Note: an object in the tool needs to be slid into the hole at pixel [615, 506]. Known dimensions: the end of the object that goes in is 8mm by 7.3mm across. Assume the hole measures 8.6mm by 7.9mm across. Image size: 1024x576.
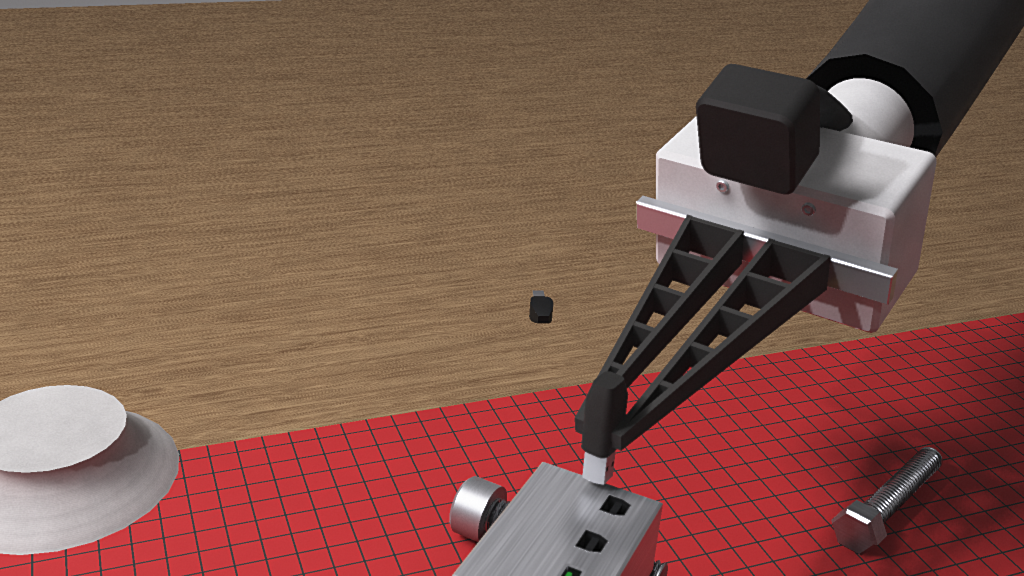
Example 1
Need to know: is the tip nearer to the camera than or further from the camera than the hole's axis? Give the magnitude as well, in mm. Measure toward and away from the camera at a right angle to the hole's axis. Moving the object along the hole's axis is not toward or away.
Further, 10.0 mm

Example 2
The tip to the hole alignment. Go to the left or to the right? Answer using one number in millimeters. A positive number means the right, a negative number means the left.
6.6

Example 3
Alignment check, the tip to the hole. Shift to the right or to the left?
Right

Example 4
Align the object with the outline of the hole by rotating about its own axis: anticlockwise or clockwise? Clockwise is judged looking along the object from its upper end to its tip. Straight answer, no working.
Anticlockwise

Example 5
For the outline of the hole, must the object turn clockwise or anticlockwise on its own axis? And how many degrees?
Anticlockwise, 9.2 degrees
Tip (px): (598, 476)
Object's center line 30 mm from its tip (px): (606, 398)
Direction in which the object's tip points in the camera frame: [-0.05, 0.88, 0.47]
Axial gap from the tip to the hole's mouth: 3.0 mm
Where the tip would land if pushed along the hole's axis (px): (597, 483)
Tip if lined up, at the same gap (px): (616, 498)
